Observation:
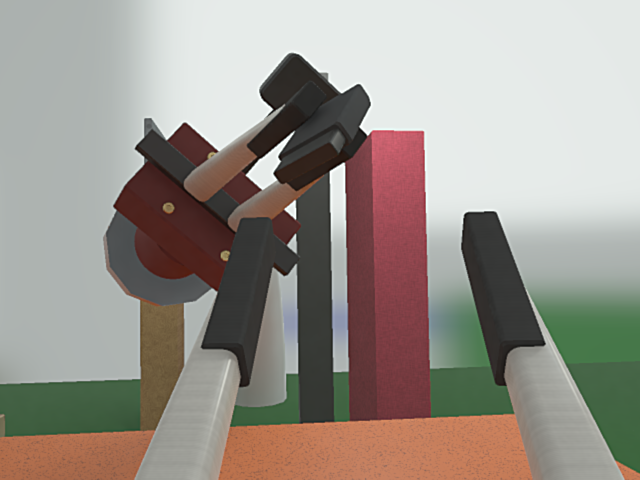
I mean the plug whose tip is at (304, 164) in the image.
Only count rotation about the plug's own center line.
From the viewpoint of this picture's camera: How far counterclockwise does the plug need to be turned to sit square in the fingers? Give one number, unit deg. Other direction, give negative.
12
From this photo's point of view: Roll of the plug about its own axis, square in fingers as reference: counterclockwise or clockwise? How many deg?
Clockwise, 12°
